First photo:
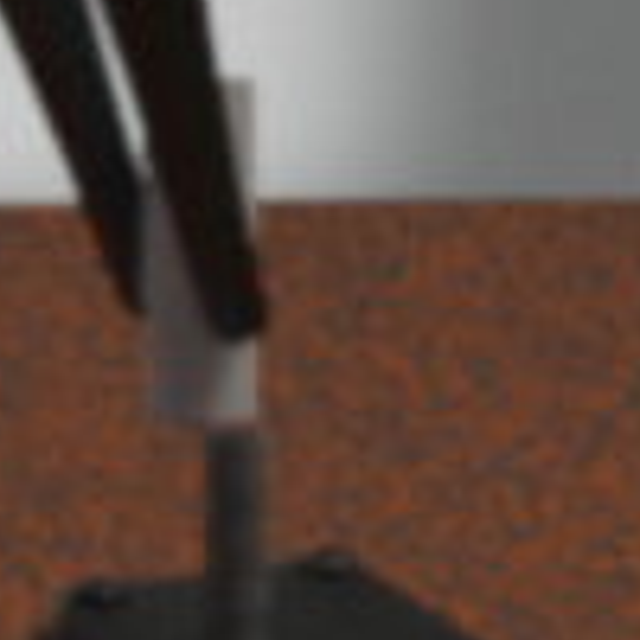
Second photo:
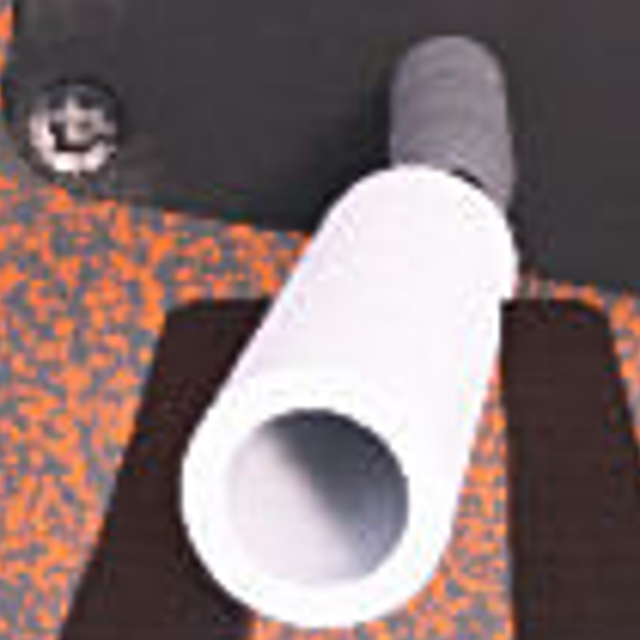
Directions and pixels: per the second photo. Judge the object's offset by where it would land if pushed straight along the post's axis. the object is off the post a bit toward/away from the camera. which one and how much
away, 3 mm
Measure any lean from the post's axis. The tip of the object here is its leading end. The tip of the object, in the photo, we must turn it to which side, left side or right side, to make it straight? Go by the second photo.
left
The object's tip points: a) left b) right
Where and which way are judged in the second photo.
b
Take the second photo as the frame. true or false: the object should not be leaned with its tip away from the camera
true
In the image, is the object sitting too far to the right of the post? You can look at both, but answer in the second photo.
No
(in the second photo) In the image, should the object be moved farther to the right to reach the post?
Yes
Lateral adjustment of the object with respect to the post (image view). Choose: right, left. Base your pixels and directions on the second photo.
Right
